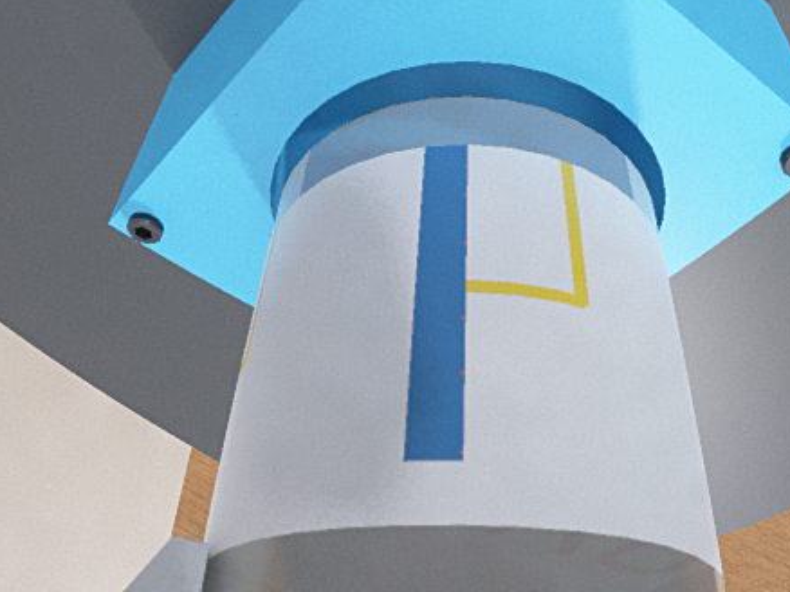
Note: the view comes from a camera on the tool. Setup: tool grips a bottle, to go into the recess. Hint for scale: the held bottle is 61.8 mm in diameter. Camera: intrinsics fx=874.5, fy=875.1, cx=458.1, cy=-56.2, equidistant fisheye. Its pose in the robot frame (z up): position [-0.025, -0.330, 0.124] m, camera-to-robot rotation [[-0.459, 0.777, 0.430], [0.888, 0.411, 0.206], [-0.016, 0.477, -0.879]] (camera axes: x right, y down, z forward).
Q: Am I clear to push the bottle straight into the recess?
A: Yes. It's lined up and straight, so push it straight in.
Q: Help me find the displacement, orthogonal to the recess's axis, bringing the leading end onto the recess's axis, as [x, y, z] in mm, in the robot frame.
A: [-0.7, -0.1, 0.0]
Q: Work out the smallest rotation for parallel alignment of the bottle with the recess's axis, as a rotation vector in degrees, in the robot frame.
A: [0, 0, 0]
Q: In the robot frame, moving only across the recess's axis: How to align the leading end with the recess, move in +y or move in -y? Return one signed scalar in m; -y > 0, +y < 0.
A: 0.000
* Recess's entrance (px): x=467, y=220
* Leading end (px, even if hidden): x=465, y=233
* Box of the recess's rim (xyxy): [270, 61, 665, 335]
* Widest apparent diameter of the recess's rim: 395 px
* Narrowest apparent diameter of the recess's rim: 273 px
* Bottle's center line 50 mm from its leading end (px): x=461, y=510
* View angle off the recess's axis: 46.6°
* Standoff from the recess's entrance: 0.002 m
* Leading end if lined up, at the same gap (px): x=467, y=231
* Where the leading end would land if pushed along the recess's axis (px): x=466, y=223
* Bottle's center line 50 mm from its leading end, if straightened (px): x=461, y=510
